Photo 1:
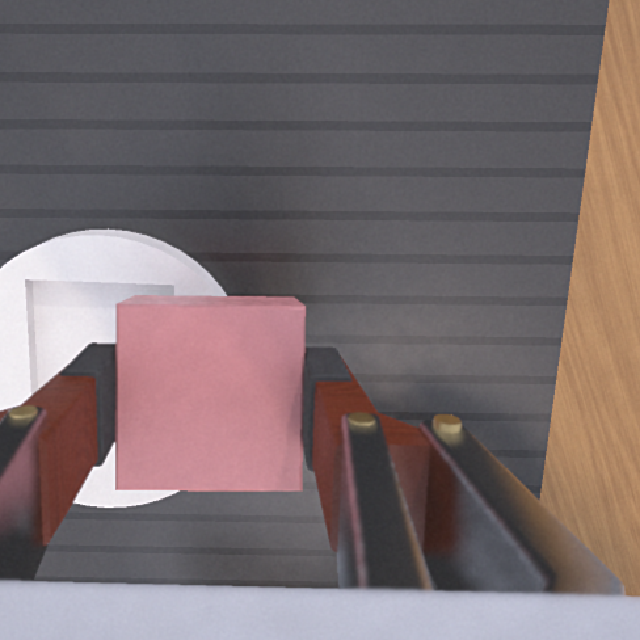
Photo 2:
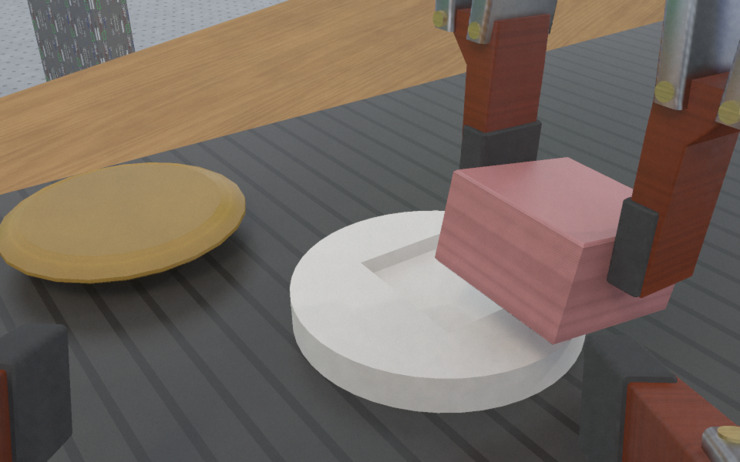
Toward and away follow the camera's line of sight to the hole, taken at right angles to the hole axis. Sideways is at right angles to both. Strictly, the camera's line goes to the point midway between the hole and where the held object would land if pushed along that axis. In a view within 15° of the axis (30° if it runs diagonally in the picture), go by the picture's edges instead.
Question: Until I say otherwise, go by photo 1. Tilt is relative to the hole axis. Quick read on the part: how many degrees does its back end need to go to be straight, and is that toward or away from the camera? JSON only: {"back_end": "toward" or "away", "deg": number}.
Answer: {"back_end": "away", "deg": 11}
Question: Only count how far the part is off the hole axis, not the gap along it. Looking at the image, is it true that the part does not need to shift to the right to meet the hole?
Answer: Yes
